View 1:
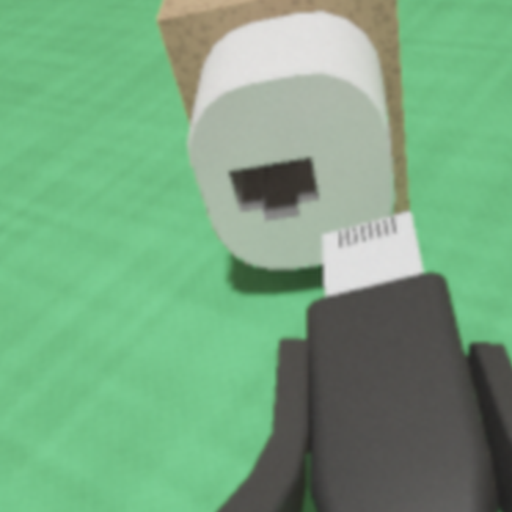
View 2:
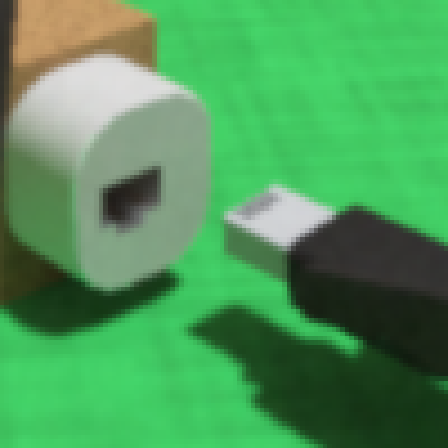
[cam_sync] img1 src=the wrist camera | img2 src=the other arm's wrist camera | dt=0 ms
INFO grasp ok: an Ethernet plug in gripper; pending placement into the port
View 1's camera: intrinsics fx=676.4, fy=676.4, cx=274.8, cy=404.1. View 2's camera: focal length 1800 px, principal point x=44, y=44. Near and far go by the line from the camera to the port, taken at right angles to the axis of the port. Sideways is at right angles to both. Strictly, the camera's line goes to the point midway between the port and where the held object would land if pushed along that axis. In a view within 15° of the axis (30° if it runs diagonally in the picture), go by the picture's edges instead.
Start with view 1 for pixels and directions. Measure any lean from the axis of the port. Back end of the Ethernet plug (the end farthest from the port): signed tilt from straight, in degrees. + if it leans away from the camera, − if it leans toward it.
-1.9°
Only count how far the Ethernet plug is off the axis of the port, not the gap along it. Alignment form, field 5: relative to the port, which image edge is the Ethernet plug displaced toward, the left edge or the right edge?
Right edge
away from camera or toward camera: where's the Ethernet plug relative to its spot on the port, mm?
away from camera, 1.0 mm
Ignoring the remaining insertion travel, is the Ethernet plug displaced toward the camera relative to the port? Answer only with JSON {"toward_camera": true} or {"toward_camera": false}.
{"toward_camera": false}
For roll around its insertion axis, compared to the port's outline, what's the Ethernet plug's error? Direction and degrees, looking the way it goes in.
Counterclockwise 6.6°
